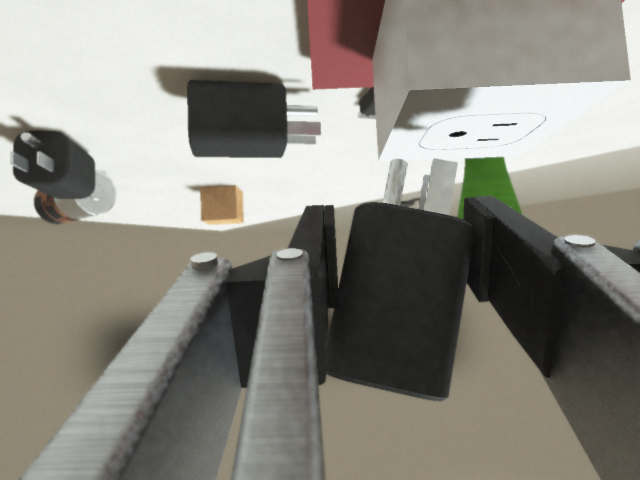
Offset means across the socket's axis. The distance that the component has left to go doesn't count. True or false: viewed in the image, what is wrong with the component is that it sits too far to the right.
False
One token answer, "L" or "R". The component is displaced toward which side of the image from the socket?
L
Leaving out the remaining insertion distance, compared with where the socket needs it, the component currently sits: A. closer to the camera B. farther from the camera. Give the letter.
A
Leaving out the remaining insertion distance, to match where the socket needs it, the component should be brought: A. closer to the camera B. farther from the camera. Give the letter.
B
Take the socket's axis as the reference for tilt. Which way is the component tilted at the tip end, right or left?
Right
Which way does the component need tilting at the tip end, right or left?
Left
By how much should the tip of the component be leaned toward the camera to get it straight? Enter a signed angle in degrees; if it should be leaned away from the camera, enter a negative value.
8°
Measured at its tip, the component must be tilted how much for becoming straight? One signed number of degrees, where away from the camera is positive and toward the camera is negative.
-8°
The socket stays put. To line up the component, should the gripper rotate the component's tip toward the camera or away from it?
Rotate the tip 8° toward the camera.
